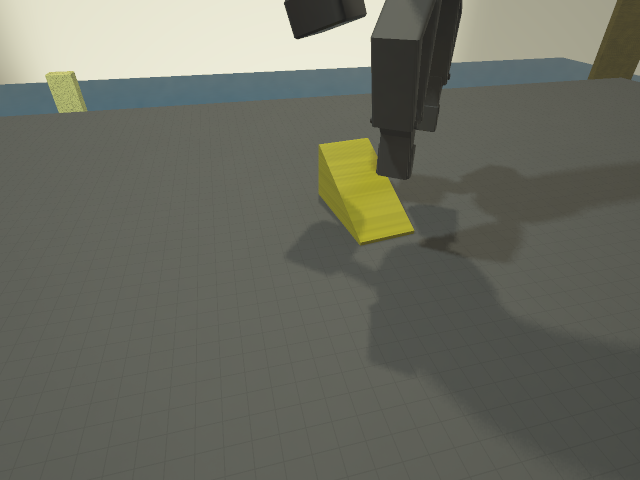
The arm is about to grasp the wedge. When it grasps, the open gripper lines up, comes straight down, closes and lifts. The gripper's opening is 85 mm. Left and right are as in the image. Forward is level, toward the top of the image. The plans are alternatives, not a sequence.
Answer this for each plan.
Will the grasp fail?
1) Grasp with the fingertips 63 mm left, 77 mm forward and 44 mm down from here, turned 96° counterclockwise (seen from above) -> Yes
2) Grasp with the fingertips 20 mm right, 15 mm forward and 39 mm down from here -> Yes
